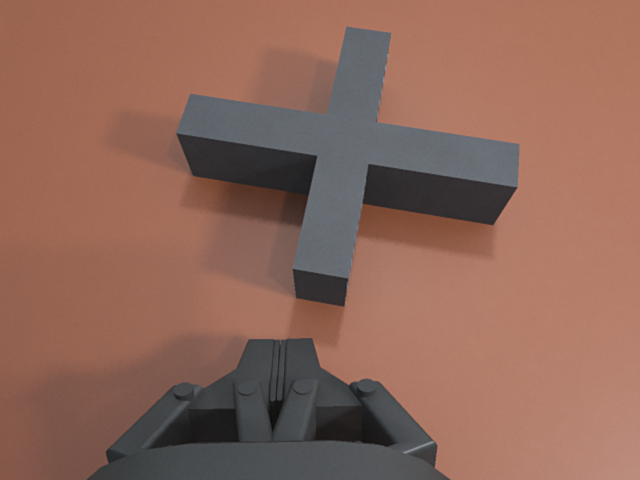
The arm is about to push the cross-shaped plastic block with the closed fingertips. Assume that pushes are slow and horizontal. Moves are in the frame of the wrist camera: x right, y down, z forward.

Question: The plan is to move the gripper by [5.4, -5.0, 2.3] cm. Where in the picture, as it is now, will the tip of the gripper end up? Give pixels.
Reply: [454, 189]

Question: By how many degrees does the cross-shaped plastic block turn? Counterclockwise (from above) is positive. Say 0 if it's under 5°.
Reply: 43
